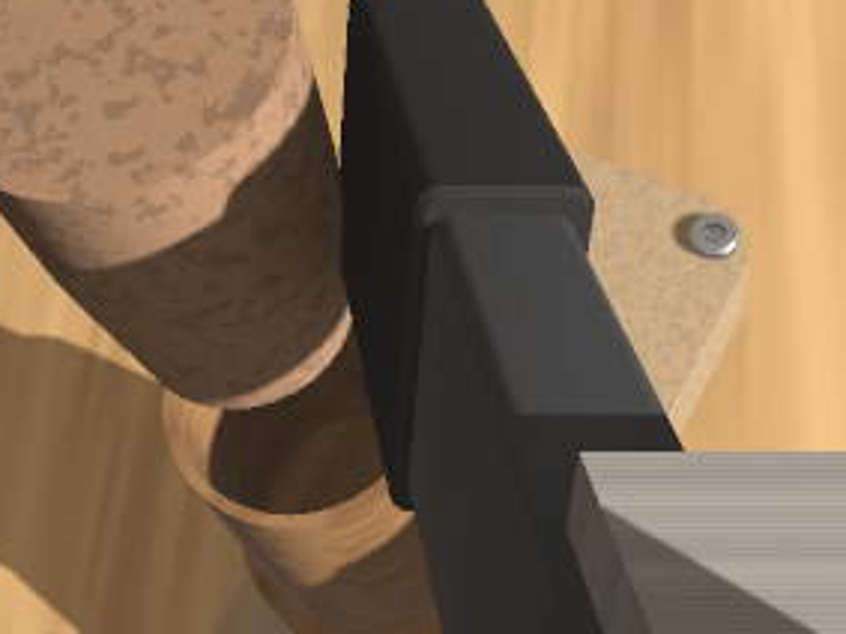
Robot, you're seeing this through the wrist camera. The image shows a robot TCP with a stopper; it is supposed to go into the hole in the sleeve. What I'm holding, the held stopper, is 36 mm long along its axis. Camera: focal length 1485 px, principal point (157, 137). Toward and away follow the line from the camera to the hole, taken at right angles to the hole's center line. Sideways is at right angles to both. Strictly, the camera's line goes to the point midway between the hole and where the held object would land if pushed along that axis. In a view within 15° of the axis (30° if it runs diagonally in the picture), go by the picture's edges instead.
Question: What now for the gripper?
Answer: It's lined up and straight, so slide it straight in.
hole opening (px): (294, 392)
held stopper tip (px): (242, 303)
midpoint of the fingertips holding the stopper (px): (157, 122)
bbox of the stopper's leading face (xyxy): [133, 205, 354, 408]
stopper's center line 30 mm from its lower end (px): (134, 94)
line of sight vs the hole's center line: 26 deg
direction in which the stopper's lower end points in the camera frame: [0.29, 0.56, 0.78]
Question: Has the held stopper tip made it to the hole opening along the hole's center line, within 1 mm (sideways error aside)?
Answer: no
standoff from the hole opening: 19.6 mm
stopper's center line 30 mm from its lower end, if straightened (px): (130, 110)
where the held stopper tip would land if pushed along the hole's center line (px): (294, 392)
